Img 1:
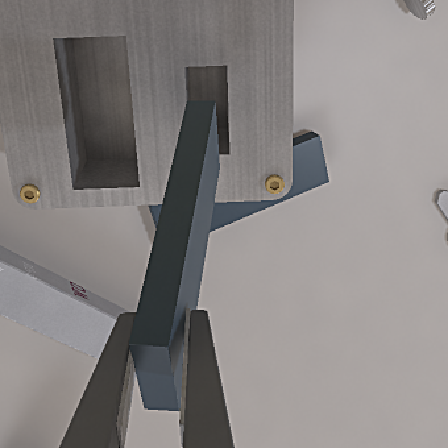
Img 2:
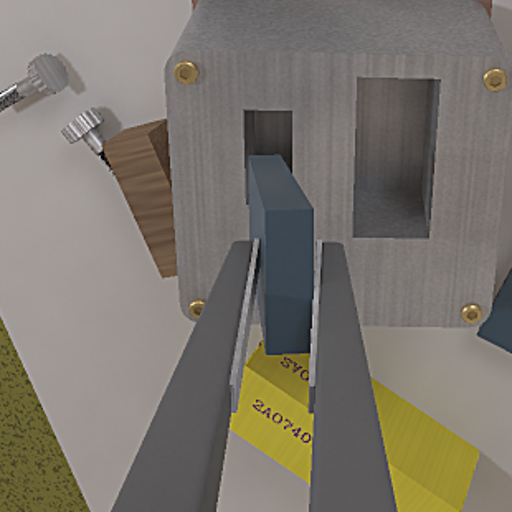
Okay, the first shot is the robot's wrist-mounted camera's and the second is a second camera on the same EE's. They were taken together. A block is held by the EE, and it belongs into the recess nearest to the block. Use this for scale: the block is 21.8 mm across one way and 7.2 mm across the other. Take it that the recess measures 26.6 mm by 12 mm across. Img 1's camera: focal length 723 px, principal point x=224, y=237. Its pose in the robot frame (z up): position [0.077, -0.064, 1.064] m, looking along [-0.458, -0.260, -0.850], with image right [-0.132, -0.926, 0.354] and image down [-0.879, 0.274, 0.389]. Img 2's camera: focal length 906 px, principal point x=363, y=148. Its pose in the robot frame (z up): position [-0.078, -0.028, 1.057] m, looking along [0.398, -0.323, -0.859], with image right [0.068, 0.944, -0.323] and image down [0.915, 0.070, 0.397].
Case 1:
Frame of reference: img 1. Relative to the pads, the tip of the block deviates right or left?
right
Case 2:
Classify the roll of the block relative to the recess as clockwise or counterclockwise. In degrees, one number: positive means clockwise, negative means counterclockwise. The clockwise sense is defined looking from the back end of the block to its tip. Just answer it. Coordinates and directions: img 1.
0
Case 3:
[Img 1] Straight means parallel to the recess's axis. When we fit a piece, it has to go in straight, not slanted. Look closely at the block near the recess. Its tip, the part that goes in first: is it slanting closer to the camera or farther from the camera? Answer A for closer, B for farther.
A
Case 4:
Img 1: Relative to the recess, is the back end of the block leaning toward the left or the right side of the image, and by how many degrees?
Toward the left side, 6 degrees
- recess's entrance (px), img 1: x=208, y=112
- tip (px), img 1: x=204, y=135
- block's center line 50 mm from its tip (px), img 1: x=175, y=277
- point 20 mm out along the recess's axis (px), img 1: x=207, y=132
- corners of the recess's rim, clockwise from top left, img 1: x=184, y=67, x=227, y=65, x=229, y=154, x=189, y=156
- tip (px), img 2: x=264, y=202
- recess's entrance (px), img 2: x=268, y=158
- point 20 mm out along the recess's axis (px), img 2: x=261, y=196
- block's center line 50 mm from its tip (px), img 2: x=278, y=246
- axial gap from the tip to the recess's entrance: 22.5 mm
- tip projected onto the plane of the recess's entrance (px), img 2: x=272, y=159
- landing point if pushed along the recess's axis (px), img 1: x=204, y=112
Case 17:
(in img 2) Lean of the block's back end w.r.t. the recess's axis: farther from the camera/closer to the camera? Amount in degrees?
closer, 21°
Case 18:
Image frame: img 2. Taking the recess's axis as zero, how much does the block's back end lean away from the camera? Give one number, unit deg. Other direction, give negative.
-21
